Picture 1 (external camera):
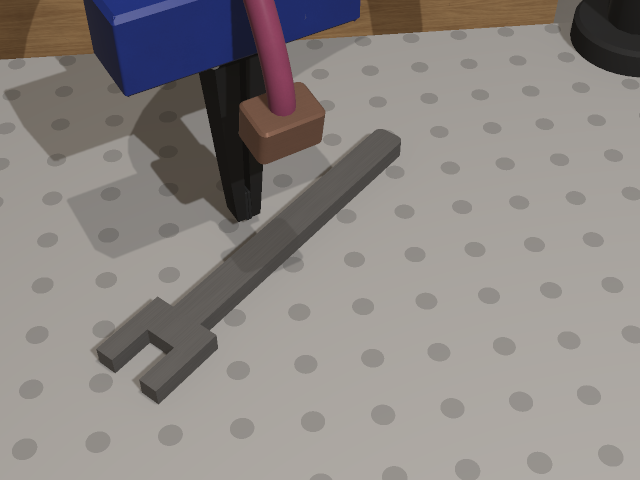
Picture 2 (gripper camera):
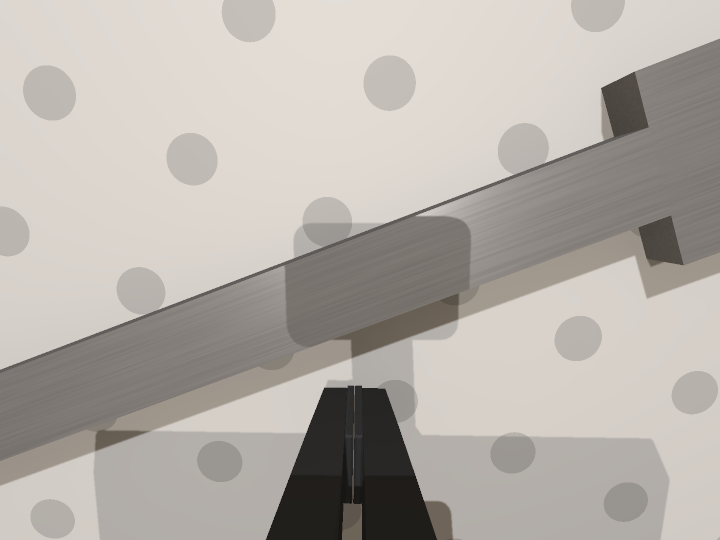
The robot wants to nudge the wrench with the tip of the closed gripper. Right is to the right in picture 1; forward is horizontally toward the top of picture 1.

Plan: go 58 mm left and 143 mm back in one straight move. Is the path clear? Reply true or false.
false
